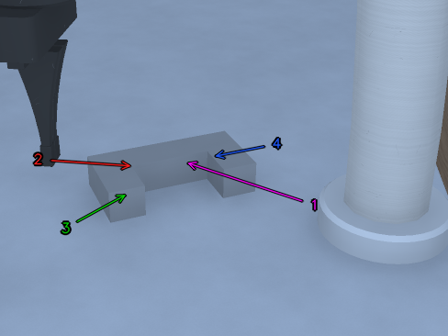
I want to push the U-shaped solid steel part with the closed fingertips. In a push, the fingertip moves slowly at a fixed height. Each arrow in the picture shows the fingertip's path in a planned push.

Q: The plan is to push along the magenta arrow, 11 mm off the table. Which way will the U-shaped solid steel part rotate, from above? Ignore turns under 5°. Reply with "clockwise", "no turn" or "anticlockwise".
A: anticlockwise
